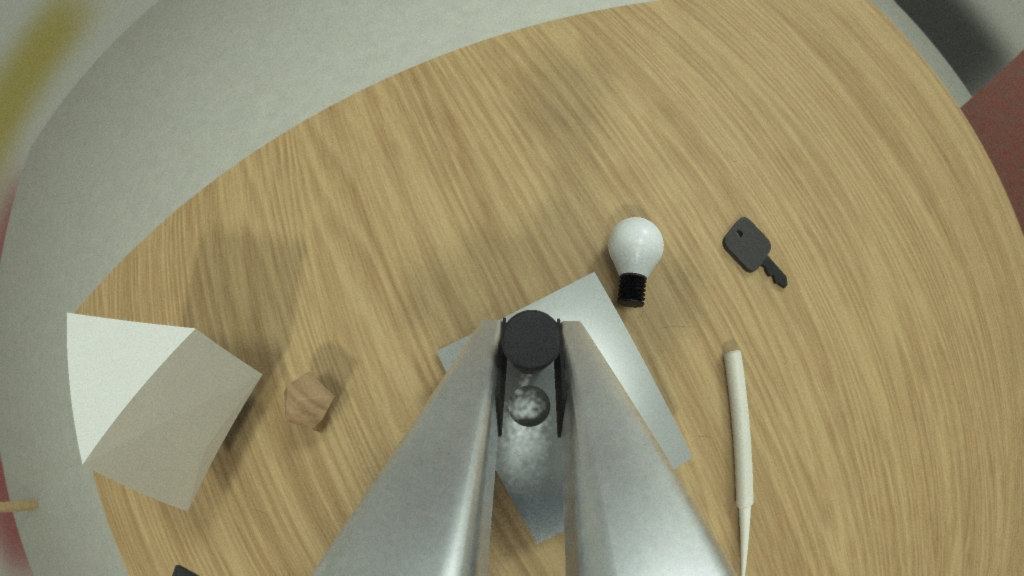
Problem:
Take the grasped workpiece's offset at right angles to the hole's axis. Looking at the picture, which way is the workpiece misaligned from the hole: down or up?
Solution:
Up
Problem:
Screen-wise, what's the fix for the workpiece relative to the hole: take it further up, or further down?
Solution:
Take it further down on the screen.
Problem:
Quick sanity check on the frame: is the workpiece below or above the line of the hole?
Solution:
Above
